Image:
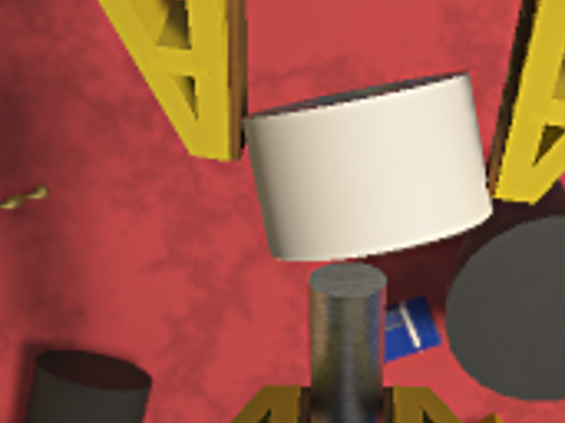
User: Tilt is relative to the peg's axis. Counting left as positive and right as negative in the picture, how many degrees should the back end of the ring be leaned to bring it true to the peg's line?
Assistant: -12°

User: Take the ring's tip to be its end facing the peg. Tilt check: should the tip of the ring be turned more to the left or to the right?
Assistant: left

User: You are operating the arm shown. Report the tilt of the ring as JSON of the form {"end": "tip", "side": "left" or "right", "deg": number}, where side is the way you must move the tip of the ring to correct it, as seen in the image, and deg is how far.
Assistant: {"end": "tip", "side": "left", "deg": 12}

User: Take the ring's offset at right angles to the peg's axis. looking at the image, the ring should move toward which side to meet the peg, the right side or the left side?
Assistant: the left side

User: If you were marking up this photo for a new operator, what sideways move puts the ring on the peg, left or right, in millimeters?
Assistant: Left, 4.0 mm

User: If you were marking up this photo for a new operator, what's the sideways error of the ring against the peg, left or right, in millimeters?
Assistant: Right, 4.0 mm

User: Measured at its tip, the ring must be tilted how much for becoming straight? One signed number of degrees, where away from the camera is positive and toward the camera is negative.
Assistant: +16°

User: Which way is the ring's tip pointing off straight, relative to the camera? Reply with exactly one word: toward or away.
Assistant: toward

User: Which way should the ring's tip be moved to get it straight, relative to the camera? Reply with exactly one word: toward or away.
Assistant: away
